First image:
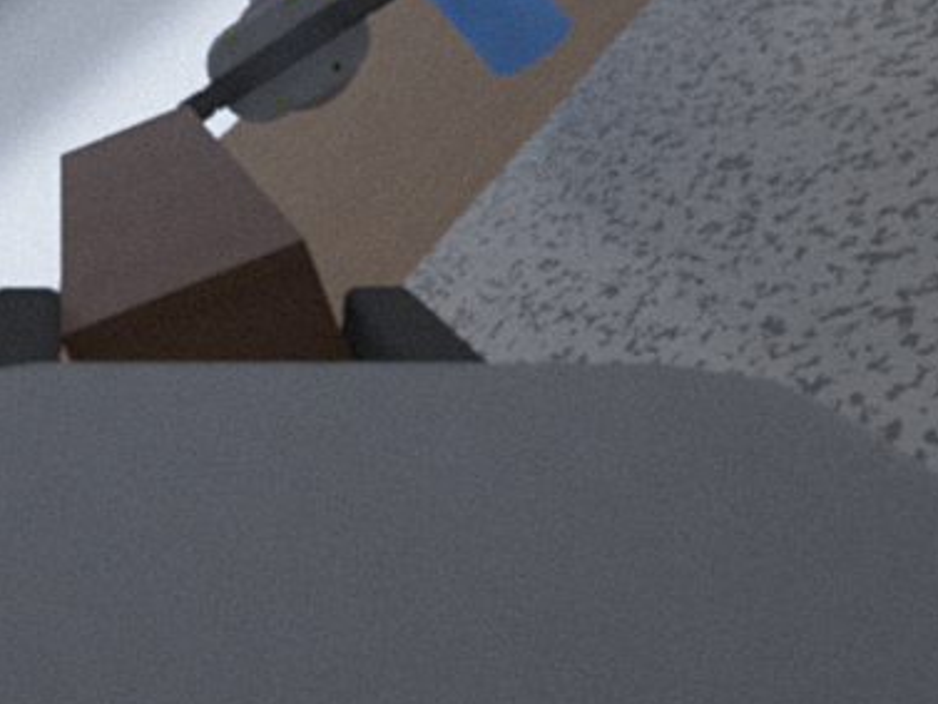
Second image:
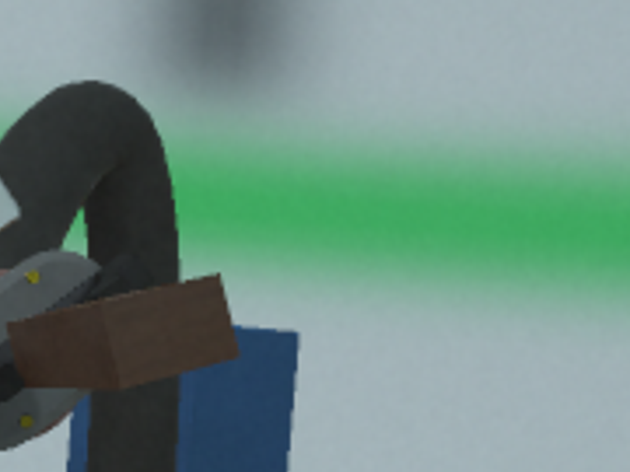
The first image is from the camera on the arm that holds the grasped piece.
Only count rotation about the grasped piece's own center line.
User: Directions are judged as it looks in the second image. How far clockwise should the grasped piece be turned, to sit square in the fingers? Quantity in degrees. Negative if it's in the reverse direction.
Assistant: -22
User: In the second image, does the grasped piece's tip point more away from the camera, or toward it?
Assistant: Toward
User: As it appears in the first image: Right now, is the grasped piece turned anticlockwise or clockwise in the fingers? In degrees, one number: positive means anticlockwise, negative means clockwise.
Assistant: 22
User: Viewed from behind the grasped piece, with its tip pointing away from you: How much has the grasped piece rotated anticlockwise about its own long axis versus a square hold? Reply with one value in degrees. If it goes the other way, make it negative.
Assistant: 22
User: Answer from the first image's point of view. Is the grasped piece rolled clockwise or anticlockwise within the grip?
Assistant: Anticlockwise
